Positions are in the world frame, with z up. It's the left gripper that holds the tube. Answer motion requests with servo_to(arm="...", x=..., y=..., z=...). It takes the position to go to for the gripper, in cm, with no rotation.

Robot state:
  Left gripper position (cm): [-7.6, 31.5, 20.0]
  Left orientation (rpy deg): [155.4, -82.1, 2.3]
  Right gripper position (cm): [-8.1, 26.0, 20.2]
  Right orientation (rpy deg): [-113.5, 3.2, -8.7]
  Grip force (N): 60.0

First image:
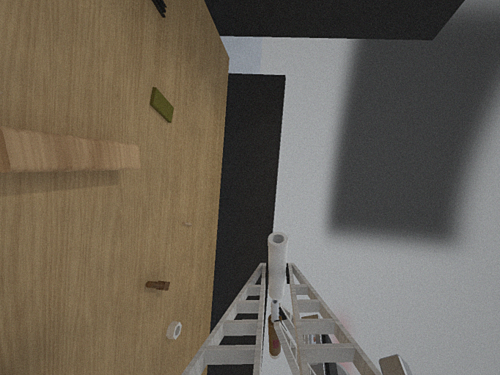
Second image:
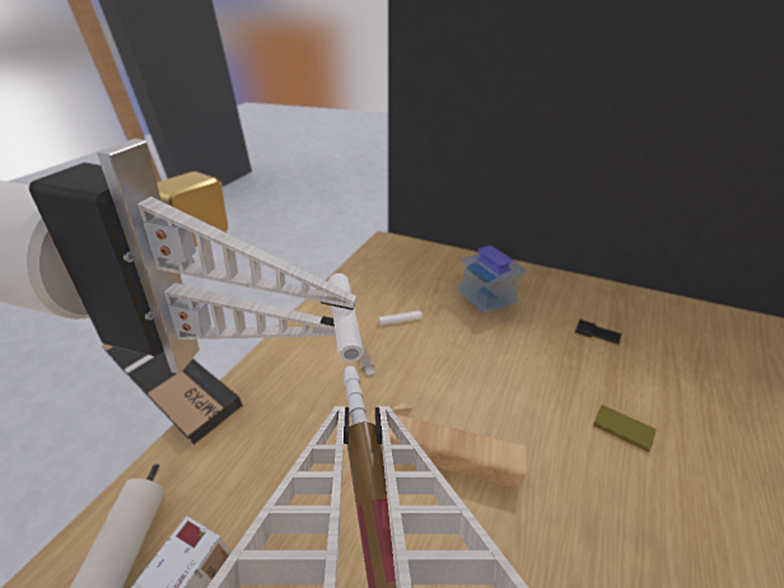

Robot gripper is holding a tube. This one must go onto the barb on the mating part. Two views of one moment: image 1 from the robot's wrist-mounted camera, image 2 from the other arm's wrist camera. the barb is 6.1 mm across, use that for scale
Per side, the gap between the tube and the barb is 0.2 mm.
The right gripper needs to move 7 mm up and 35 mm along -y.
servo_to(arm="right", x=-8.1, y=22.5, z=20.9)
